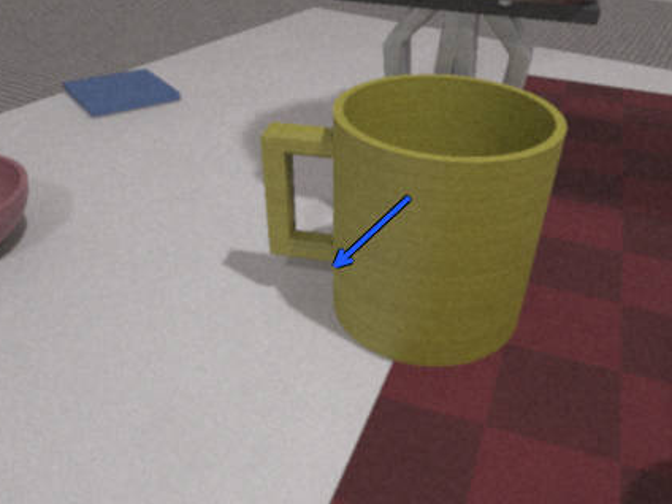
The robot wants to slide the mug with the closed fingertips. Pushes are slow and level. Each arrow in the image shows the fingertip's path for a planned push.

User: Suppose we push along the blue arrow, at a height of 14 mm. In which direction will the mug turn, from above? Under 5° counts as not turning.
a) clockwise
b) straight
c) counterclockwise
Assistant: c
